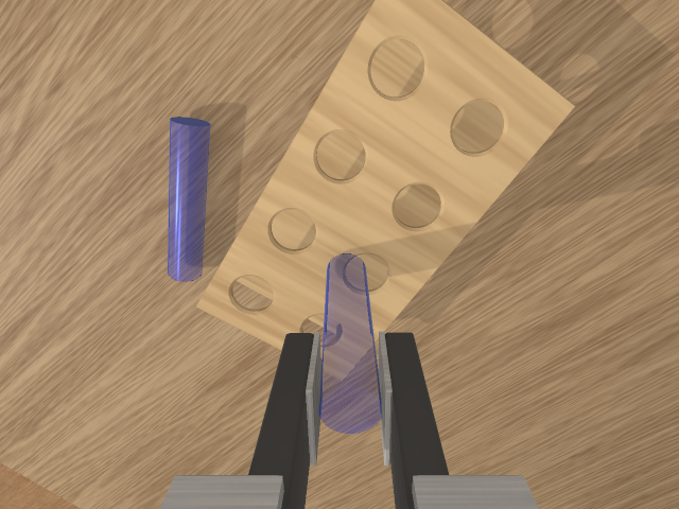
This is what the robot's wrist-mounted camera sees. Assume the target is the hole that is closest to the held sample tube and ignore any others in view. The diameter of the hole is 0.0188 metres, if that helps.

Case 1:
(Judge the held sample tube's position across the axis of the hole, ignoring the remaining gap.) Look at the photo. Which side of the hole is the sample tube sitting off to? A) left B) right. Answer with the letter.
A

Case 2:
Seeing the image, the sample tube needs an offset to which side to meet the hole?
The right

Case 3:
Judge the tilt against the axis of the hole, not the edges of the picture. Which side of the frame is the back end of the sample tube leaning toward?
Right

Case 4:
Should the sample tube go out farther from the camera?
Yes
